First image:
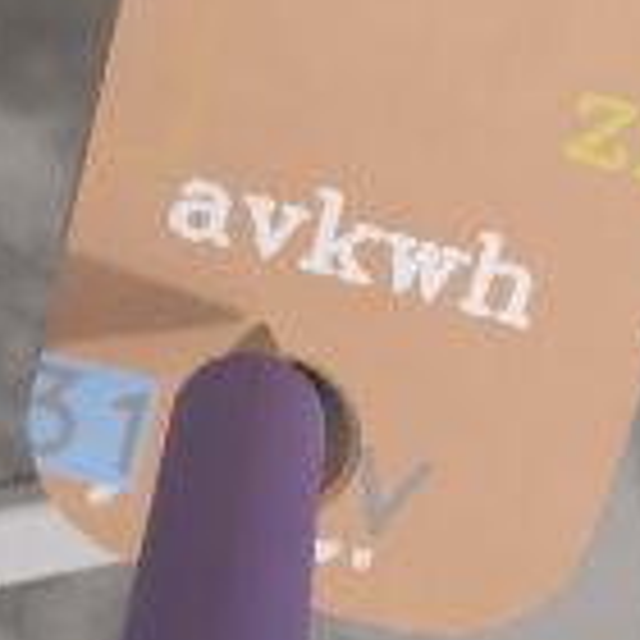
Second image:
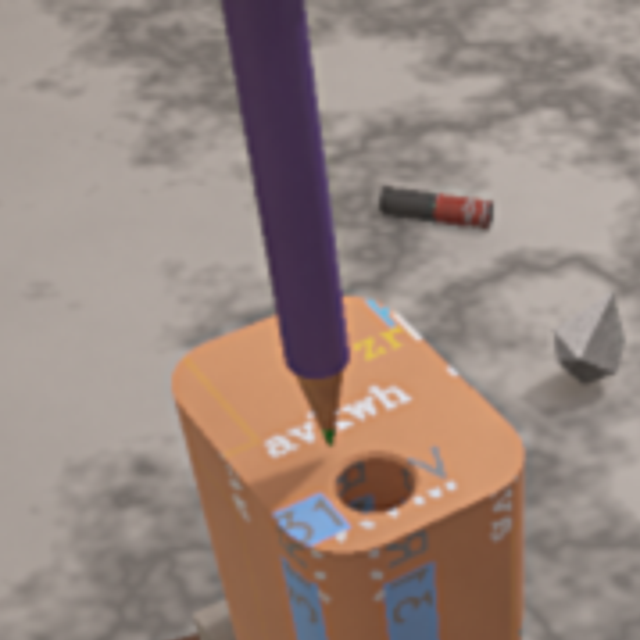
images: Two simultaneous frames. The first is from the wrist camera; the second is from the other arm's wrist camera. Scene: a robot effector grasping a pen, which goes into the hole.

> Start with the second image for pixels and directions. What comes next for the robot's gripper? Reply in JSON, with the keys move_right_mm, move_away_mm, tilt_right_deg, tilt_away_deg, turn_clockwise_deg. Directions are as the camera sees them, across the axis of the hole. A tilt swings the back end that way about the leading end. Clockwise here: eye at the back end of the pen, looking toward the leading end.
{"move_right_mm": 6.4, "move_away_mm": -7.7, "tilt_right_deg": 0, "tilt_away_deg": -1, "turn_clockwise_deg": 0}
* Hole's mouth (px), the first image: (262, 439)
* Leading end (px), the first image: (261, 329)
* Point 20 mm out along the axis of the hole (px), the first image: (246, 565)
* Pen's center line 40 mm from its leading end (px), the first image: (223, 590)
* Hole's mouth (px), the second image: (374, 481)
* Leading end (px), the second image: (330, 444)
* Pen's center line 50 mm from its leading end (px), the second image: (284, 144)
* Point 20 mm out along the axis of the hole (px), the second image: (362, 379)
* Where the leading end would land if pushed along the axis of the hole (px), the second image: (332, 454)
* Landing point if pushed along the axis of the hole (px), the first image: (263, 318)
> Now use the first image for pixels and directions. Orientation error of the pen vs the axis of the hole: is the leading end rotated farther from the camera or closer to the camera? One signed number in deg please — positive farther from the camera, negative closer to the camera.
1
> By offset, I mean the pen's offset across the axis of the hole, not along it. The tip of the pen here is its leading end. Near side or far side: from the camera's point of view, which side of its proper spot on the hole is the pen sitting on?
Near side
